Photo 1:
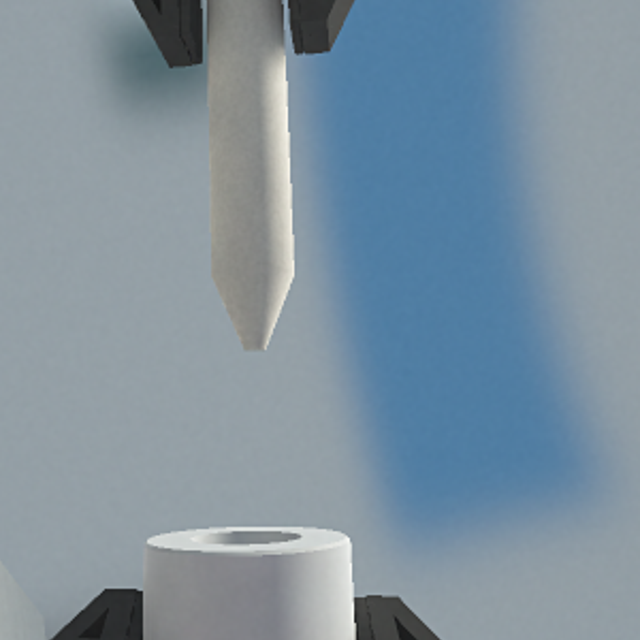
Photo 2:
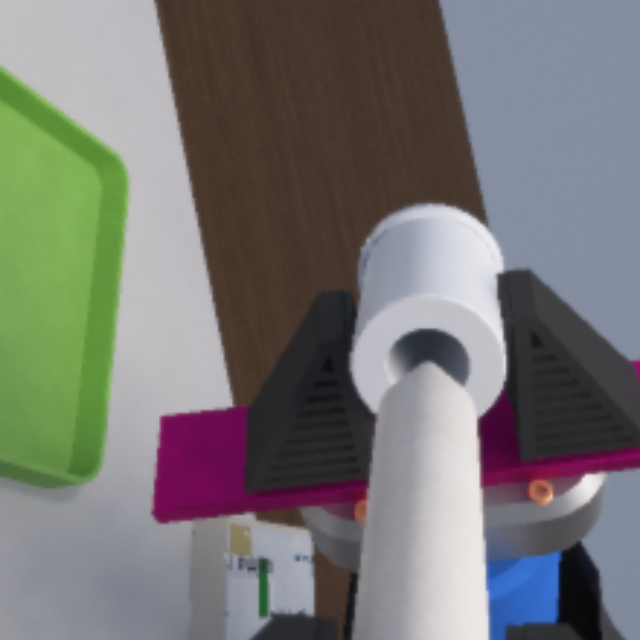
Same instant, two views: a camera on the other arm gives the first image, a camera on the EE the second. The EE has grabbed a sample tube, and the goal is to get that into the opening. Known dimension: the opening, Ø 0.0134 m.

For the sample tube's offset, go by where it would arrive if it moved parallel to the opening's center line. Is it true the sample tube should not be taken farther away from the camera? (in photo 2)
No

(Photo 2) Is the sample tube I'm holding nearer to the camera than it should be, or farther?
It's nearer than it should be.
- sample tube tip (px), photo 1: (255, 350)
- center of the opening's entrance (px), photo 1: (246, 537)
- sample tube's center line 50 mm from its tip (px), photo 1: (245, 34)
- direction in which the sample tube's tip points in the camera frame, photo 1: [0.02, 0.98, -0.22]
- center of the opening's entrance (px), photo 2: (428, 366)
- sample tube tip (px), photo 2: (427, 372)
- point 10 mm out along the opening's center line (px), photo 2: (427, 400)
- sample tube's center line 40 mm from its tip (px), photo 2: (422, 585)
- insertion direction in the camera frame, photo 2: [0.03, -0.29, 0.96]
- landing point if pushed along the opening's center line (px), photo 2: (430, 293)
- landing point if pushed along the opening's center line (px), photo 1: (260, 525)

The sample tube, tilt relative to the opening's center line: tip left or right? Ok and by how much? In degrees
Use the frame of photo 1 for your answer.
0.0 deg
